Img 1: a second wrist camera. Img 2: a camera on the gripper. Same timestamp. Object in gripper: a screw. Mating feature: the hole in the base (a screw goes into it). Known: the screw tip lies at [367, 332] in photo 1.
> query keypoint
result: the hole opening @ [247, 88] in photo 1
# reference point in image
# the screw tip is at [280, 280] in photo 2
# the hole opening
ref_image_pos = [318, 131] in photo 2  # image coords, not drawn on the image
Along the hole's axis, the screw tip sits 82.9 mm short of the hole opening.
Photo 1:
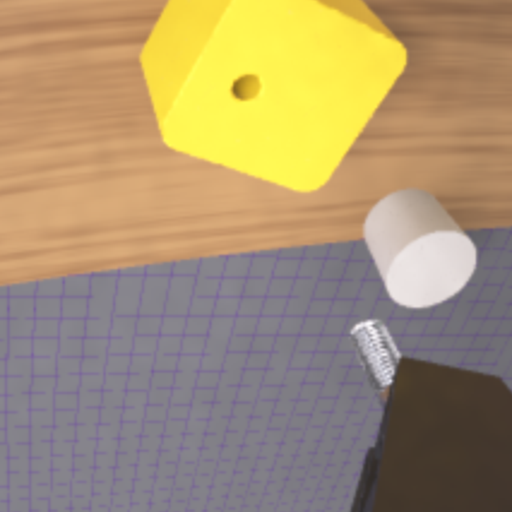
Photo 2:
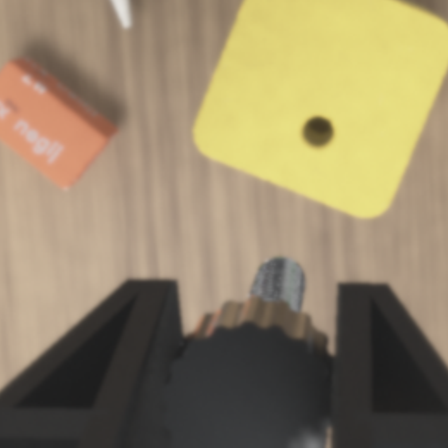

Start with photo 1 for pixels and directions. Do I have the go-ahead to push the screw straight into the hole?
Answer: Yes. It's lined up and straight, so push it straight in.
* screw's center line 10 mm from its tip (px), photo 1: [390, 378]
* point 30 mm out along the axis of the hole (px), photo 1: [280, 155]
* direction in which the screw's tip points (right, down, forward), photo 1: [-0.37, -0.72, 0.59]
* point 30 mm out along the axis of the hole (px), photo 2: [309, 165]
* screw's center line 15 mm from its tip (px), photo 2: [265, 338]
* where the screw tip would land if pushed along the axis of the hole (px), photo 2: [317, 134]
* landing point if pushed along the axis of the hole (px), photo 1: [245, 88]
